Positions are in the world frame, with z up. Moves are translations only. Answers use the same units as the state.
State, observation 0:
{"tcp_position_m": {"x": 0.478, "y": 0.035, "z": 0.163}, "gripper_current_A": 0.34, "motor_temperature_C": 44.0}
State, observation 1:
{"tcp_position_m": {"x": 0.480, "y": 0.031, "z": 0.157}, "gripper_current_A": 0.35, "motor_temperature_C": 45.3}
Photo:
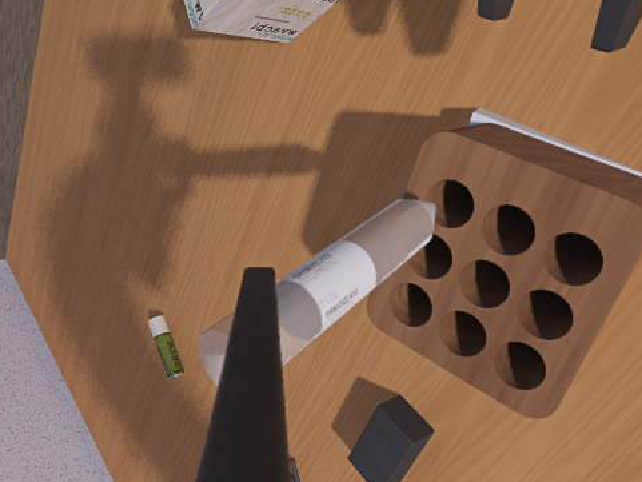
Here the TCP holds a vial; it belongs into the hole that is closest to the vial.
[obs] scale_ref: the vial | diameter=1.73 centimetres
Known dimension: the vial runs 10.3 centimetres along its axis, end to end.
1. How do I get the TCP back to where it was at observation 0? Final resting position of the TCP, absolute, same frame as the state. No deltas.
{"x": 0.478, "y": 0.035, "z": 0.163}

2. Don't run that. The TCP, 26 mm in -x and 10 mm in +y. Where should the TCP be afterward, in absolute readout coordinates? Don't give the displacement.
{"x": 0.454, "y": 0.041, "z": 0.157}
